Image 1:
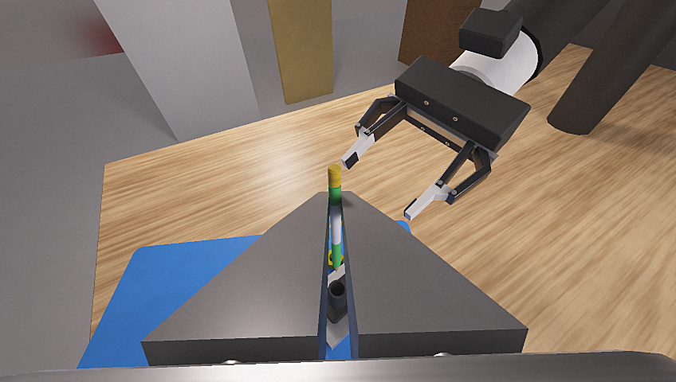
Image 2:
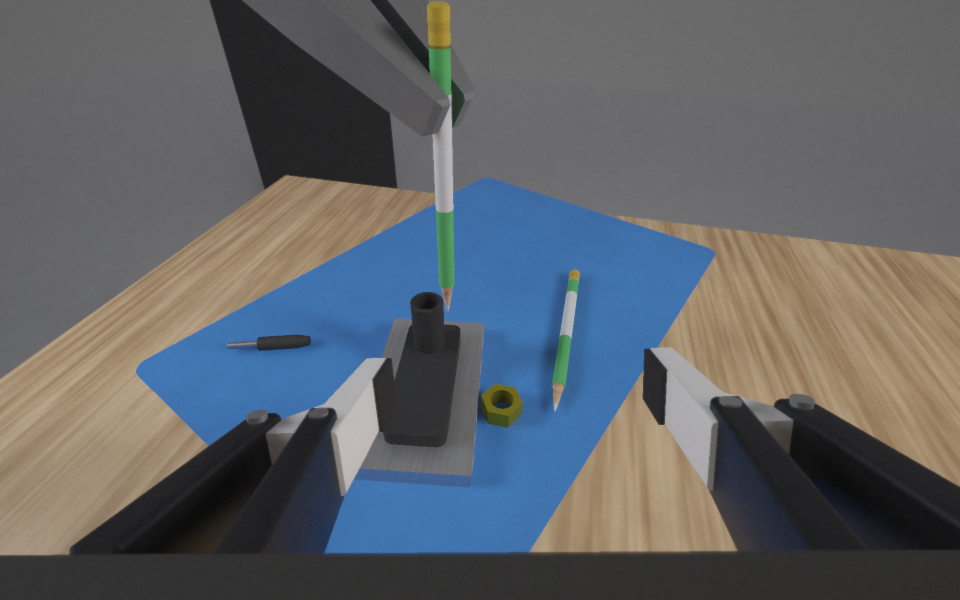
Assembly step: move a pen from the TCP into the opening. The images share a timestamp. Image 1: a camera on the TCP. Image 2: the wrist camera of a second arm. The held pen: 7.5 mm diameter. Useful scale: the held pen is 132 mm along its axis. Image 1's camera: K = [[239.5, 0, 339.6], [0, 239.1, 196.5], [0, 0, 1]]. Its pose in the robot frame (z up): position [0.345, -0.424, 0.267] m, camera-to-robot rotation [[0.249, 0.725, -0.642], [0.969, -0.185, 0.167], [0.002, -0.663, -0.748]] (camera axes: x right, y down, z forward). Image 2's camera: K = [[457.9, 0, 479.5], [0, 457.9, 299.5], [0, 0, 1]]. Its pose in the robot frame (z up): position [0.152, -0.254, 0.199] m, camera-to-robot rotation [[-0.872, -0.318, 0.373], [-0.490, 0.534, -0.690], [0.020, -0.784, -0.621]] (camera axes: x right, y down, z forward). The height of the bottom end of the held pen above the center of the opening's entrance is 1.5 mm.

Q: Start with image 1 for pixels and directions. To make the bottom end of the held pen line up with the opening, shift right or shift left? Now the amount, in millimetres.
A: 1 mm right
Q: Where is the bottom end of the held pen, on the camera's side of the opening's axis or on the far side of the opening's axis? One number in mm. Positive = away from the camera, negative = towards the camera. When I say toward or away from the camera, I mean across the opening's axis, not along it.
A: 15
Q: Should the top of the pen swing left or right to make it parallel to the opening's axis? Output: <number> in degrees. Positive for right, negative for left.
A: 0.0
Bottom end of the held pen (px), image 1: [336, 272]
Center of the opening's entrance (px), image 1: [337, 288]
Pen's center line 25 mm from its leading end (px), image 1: [336, 260]
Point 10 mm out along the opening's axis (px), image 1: [337, 284]
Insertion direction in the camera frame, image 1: [0.00, 0.66, 0.75]
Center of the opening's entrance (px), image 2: [426, 301]
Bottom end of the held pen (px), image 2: [447, 311]
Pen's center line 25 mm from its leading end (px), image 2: [446, 270]
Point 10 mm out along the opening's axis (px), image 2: [425, 286]
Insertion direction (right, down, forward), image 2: [-0.02, 0.78, 0.62]
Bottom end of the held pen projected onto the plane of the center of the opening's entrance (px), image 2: [447, 313]
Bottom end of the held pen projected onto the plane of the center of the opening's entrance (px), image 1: [336, 272]
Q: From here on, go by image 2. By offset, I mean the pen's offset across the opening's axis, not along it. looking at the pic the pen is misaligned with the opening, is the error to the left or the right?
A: to the right
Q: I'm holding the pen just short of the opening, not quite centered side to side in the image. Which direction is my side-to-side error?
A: Rightward.
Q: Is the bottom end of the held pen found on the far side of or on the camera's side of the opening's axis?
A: Camera's side
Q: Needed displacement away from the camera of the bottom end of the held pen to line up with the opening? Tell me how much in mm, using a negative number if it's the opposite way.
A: 11
